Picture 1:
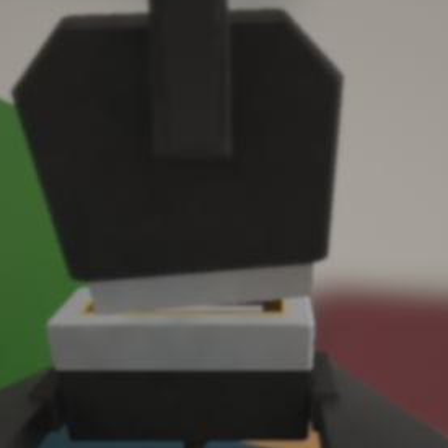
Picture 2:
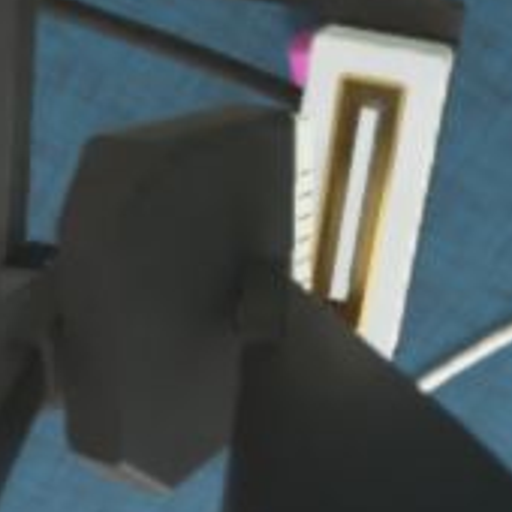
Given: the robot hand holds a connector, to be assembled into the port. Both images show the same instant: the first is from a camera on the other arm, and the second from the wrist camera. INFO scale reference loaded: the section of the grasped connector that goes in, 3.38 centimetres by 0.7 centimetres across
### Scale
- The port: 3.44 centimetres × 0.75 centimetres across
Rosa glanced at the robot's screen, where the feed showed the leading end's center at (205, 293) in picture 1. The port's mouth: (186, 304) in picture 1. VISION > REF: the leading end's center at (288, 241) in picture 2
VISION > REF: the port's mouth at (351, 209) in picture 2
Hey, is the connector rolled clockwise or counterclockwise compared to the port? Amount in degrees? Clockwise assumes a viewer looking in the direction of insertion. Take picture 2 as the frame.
counterclockwise, 8 degrees

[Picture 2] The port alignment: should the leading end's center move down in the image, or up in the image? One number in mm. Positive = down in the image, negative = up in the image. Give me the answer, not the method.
-3.4

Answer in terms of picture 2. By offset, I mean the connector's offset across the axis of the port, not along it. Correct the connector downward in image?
No

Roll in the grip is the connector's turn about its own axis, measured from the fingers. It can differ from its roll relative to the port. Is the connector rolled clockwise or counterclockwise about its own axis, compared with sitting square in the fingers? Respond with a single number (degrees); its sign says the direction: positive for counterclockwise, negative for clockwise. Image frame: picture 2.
-1

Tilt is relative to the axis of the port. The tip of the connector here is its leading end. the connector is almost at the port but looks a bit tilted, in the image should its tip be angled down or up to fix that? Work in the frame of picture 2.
its tip should be angled up.

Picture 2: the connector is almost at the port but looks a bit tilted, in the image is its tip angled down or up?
its tip is angled down.

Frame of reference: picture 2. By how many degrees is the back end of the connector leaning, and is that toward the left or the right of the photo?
16°, toward the left.

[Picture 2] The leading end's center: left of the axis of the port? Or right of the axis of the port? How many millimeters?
left, 7.5 mm

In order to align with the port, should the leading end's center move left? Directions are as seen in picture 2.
no
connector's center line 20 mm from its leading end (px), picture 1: (193, 178)
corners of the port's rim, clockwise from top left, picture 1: (96, 296), (281, 296), (282, 312), (83, 312)
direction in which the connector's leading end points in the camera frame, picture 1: [0.00, 0.75, 0.66]
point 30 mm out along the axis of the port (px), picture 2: (300, 294)
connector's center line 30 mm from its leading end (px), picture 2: (147, 312)
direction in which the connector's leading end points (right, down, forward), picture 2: [0.49, -0.23, 0.84]
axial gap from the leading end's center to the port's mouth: 4.9 mm
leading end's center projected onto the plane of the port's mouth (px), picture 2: (296, 229)
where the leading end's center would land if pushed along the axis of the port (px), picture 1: (207, 320)
